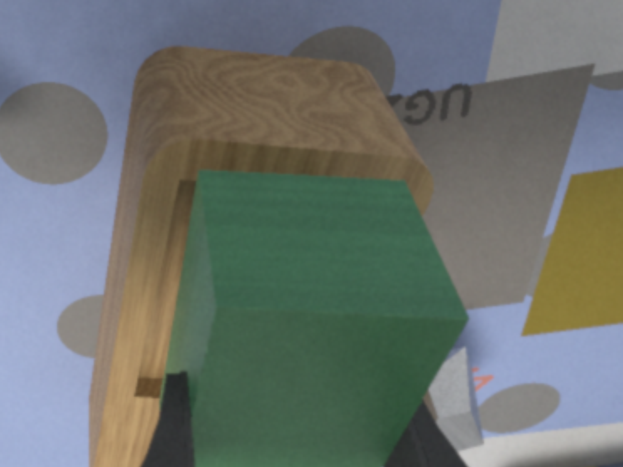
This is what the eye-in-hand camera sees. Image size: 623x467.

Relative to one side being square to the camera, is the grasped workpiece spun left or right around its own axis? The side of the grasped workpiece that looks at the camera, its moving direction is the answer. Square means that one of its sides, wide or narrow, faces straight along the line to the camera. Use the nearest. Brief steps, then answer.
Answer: Across its leading end, its midline runs from [175, 303] to [350, 312]
Square to the camera, that would run from [177, 324] to [353, 290]
So it's rolled about 19° right
Final answer: Right
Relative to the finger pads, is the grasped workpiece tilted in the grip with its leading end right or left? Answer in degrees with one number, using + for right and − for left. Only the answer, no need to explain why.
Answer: 0
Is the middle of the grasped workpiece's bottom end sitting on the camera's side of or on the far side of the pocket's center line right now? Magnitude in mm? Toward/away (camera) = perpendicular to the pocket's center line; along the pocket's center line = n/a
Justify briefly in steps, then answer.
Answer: Leading end at [263, 307], pocket at [234, 309]
Gap along the axis ≈ 10.4 mm
Pushed straight in, it lands at [253, 268]
Its miss has a component of 35.1 px towards the camera
Scale that way ≈ 3.89 px/mm
Offset = 35.1 / 3.89 = 9.0 mm
Final answer: 9.0 mm to the camera's side
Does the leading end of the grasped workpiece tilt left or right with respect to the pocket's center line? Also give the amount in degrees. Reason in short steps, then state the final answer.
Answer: Leading end at [263, 307]
20 mm back along its center line: [280, 398]
If it were straight, that would be at [284, 397]
The difference has a component of 4.6 px left
At about 6.68 px/mm, that's 4.6 / 6.68 = 0.7 mm
Its tail end leans asin(0.7 / 20) = 2° that way, so its leading end points right
Final answer: 2° right
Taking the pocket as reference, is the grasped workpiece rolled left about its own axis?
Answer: Yes
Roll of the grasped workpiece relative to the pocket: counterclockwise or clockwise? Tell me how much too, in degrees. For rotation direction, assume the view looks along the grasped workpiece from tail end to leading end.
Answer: 3° counterclockwise
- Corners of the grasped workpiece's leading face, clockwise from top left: [198, 169], [404, 179], [310, 408], [159, 401]
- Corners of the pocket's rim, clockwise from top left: [179, 179], [365, 194], [275, 405], [133, 396]
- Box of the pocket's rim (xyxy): [133, 179, 365, 405]
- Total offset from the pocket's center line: 10.3 mm
